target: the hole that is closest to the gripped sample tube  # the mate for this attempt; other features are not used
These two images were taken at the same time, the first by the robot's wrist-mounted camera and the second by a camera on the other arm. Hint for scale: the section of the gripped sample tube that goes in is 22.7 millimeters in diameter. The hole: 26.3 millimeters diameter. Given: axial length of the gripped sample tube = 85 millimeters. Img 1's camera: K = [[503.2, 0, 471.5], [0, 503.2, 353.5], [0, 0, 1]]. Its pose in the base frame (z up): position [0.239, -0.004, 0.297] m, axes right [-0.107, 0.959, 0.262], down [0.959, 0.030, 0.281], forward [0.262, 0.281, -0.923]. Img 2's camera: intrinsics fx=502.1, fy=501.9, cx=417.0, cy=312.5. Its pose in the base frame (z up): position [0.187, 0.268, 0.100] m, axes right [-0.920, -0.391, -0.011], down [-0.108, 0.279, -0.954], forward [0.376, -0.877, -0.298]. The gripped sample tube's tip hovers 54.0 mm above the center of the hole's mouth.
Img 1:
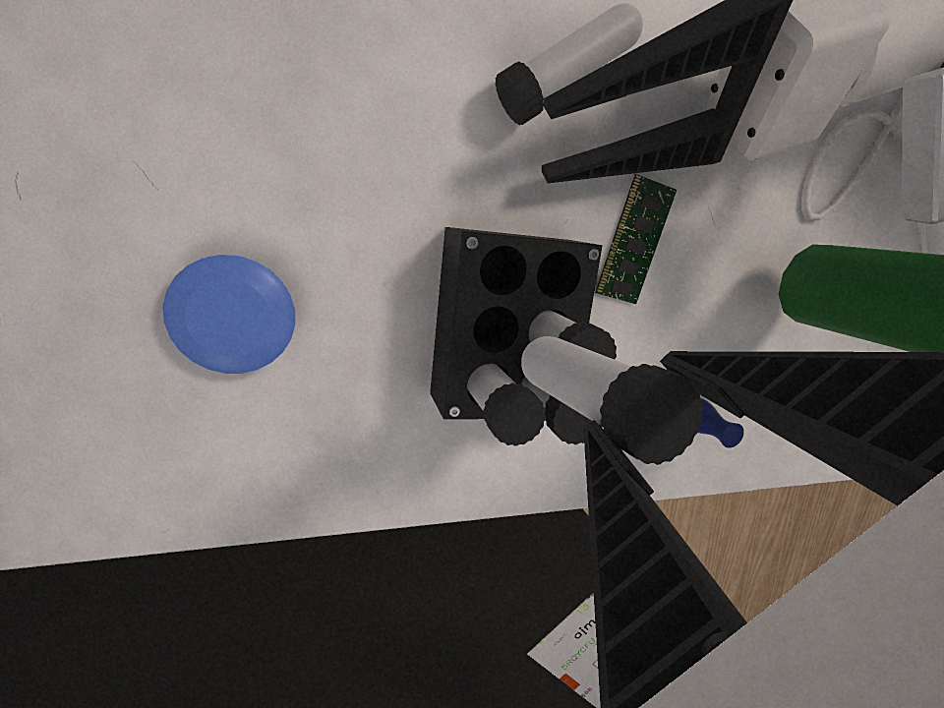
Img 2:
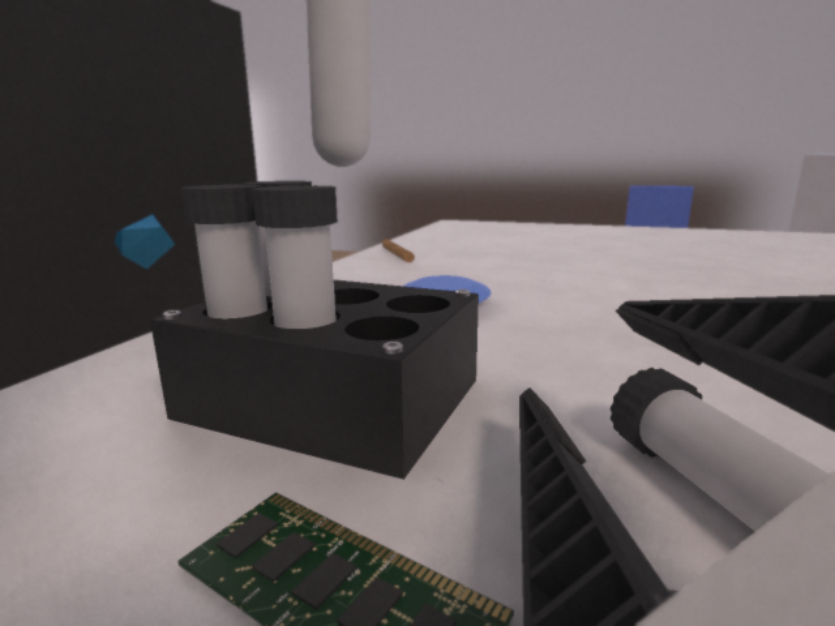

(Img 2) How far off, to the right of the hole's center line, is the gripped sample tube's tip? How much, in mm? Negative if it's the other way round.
-0.1
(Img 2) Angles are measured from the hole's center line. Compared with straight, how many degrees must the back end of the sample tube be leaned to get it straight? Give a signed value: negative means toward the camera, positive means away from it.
+5°
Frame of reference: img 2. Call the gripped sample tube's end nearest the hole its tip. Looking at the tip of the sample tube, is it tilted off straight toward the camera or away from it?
Away
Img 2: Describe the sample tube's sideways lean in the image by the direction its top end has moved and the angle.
Right, 2°
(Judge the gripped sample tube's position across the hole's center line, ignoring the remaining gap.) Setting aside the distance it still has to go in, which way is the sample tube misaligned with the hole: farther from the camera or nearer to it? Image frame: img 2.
Nearer
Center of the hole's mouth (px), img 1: (496, 329)
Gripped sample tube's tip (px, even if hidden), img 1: (536, 356)
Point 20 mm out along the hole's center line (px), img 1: (508, 339)
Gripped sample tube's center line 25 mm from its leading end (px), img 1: (563, 370)
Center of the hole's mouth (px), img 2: (349, 296)
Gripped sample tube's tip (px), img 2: (342, 166)
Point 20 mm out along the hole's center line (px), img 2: (346, 250)
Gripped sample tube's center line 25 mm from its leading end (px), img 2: (340, 98)
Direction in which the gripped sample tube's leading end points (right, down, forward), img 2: [-0.03, 0.93, 0.37]
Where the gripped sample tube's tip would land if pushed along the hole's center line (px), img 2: (349, 297)
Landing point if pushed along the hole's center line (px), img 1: (498, 328)
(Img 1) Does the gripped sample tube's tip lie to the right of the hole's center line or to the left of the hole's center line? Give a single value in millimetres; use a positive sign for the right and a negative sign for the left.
1.5
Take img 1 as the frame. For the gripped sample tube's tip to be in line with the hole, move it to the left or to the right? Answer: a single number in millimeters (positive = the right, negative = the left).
-1.5
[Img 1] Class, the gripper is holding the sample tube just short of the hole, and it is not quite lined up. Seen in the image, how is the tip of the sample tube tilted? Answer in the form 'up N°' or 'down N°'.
down 4°
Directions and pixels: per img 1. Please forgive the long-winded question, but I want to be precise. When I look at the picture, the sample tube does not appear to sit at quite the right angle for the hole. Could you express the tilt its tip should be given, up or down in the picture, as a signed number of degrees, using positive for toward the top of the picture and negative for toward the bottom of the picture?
+4°
